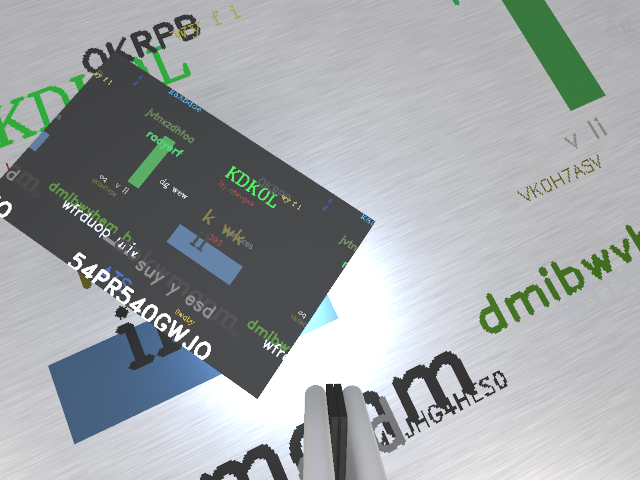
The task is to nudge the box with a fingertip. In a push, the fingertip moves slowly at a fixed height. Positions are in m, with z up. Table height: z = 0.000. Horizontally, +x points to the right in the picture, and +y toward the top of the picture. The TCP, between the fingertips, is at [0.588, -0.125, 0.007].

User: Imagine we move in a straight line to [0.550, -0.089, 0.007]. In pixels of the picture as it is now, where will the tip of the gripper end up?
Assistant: [213, 301]

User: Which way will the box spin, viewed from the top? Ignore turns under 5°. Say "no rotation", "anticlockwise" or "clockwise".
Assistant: clockwise
